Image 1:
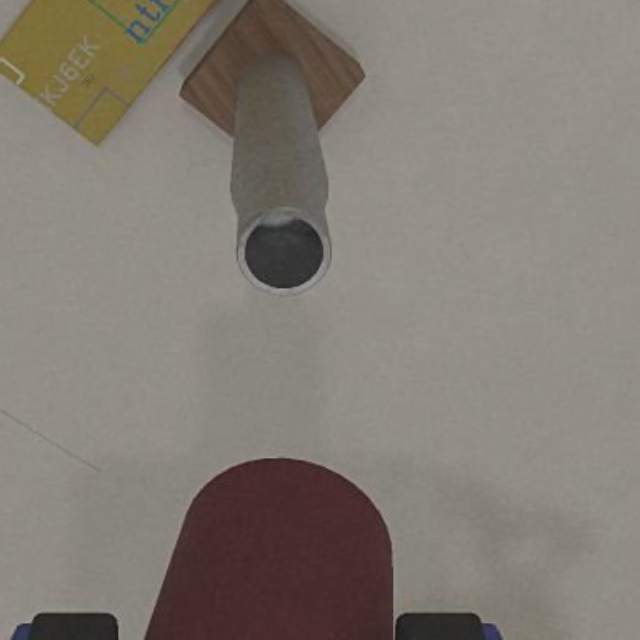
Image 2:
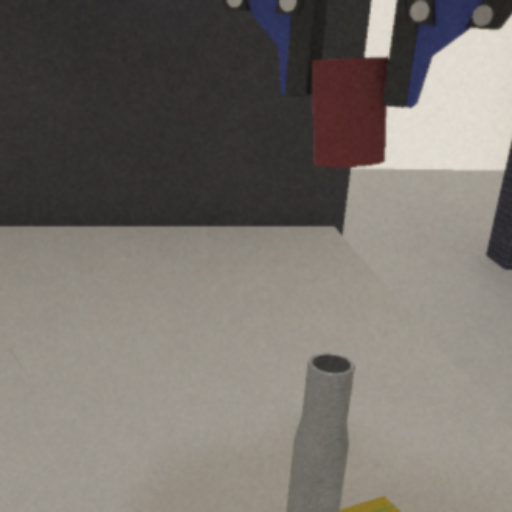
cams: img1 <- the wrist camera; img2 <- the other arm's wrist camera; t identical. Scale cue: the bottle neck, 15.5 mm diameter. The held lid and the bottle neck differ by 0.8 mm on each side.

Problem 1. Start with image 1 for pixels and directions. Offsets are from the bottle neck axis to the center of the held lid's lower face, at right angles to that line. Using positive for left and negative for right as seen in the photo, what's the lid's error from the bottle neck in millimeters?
+1.8 mm
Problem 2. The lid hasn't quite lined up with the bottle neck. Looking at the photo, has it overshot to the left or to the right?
It has overshot to the left.
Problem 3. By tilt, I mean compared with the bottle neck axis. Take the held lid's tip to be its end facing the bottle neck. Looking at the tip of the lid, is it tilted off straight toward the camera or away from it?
Away
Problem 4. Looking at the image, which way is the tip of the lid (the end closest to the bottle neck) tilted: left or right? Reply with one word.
right
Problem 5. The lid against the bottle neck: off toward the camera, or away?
away
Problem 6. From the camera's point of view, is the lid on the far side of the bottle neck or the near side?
The far side
